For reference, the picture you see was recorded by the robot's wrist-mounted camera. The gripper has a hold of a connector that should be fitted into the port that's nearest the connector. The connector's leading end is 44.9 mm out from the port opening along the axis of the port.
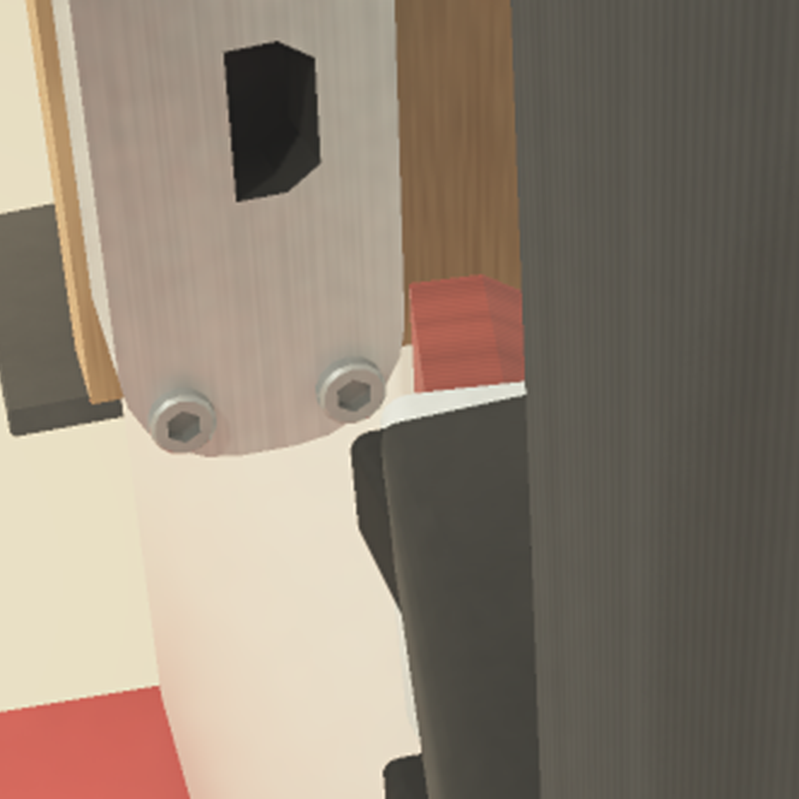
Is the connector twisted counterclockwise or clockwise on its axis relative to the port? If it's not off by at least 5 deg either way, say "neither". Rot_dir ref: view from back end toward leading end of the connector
neither
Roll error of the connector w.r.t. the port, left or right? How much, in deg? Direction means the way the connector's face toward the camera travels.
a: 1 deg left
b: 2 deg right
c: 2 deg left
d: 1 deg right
c
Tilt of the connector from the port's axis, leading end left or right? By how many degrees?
right, 9 deg
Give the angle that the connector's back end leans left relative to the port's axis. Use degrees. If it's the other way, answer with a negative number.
9
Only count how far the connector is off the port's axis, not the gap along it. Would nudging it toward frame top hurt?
No
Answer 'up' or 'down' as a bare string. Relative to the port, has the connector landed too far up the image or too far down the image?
down
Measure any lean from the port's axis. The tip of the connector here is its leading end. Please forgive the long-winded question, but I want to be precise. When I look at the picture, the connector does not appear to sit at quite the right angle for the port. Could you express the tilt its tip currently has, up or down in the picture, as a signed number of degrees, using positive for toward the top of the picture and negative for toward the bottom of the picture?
+10°
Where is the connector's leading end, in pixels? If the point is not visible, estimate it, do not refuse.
(471,359)
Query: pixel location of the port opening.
(273,120)
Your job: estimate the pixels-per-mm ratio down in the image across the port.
11.2
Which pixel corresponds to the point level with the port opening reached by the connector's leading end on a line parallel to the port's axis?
(314,139)
